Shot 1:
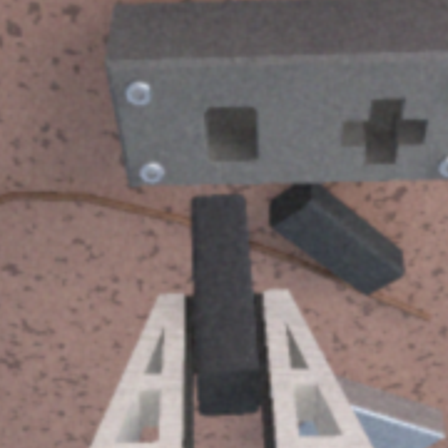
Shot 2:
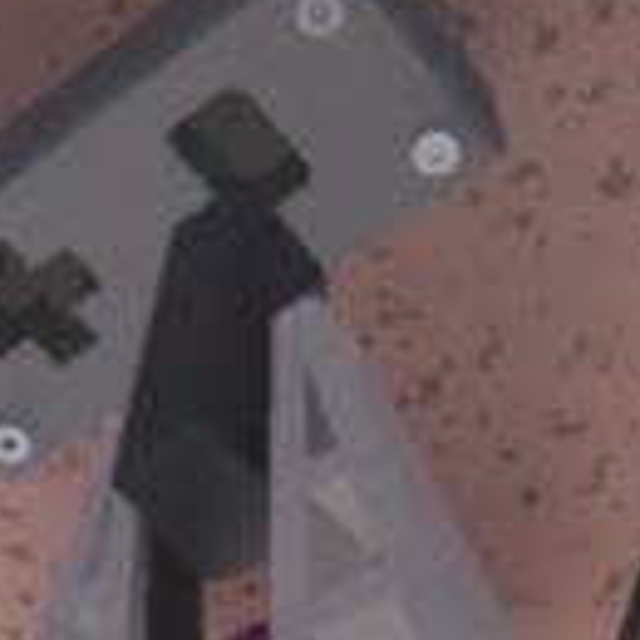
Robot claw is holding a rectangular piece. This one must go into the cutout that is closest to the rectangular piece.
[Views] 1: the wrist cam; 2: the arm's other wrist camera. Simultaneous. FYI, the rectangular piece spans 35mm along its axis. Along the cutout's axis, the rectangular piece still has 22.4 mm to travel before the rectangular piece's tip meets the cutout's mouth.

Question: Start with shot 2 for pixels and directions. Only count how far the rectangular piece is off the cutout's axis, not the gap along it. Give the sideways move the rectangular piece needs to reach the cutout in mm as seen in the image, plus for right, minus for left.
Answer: -1.6 mm
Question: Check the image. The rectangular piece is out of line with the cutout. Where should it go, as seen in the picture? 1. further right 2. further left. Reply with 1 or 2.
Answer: 2
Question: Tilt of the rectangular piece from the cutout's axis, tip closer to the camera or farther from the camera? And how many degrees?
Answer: 2.2° closer
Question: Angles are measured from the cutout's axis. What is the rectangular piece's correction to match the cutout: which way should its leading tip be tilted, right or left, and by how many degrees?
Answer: Left, 3.1 degrees
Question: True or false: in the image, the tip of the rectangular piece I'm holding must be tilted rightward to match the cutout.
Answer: False
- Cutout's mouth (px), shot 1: (231, 136)
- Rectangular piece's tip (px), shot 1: (218, 221)
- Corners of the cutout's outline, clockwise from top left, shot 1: (203, 108), (256, 107), (257, 162), (207, 163)
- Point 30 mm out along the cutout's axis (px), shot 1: (227, 256)
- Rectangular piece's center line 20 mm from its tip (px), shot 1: (223, 313)
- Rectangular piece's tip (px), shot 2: (250, 256)
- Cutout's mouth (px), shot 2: (240, 155)
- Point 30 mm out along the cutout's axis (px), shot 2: (227, 305)
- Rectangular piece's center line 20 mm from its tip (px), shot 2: (227, 385)
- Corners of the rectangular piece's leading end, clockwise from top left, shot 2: (163, 230), (248, 176), (335, 282), (251, 331)
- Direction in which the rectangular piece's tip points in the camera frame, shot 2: [0.10, -0.61, 0.79]
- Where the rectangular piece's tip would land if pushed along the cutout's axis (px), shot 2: (256, 149)
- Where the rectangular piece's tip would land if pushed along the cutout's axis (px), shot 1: (222, 134)
